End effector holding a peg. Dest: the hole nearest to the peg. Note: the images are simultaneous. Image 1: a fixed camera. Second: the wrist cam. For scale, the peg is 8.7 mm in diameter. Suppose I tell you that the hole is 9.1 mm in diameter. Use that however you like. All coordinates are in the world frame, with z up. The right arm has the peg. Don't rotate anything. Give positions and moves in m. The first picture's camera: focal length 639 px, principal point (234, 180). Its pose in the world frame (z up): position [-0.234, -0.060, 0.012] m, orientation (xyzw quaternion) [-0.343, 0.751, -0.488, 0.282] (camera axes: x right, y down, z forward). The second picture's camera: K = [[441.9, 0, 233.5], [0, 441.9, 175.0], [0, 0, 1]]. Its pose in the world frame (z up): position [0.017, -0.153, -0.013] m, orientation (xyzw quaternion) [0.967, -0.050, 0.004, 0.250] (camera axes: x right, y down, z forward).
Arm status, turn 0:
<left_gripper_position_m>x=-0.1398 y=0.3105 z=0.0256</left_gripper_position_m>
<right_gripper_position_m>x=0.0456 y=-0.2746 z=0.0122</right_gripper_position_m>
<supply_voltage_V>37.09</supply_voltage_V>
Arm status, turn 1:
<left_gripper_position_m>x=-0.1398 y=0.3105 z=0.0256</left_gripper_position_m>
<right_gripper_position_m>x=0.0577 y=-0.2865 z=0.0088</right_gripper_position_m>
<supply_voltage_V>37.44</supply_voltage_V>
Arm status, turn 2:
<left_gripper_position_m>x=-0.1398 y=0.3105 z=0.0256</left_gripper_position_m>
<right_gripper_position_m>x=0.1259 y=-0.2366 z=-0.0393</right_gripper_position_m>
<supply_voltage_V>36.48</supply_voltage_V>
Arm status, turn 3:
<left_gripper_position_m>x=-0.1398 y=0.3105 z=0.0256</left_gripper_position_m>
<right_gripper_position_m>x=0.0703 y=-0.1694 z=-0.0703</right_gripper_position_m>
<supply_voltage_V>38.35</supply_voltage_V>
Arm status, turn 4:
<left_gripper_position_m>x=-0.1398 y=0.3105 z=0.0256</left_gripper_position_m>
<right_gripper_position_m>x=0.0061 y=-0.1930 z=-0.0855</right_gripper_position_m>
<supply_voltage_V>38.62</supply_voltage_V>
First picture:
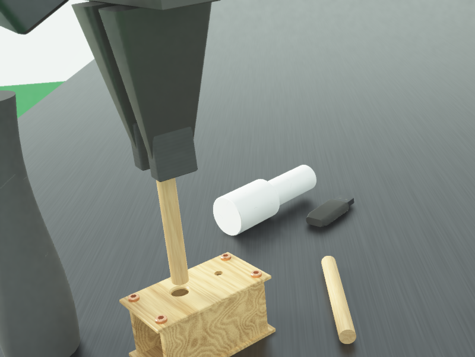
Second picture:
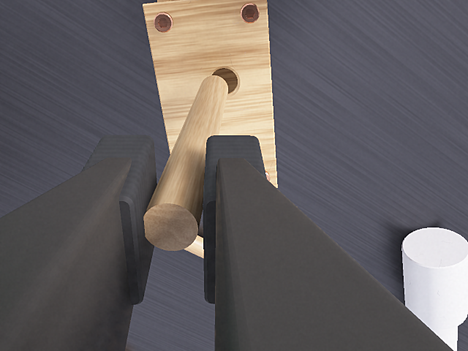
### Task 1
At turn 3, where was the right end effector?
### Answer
x=0.0703 y=-0.1694 z=-0.0703

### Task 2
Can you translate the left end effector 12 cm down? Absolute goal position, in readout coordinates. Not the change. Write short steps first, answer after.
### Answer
Now at x=-0.1398 y=0.3105 z=0.0256
Move by x=0.0000 y=0.0000 z=-0.1200
x: -0.1398 + 0.0000 = -0.1398
y: 0.3105 + 0.0000 = 0.3105
z: 0.0256 - 0.1200 = -0.0944
So: x=-0.1398 y=0.3105 z=-0.0944

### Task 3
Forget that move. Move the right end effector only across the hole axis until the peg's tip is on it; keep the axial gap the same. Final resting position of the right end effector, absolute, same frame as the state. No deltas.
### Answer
x=0.0092 y=-0.1936 z=-0.0855
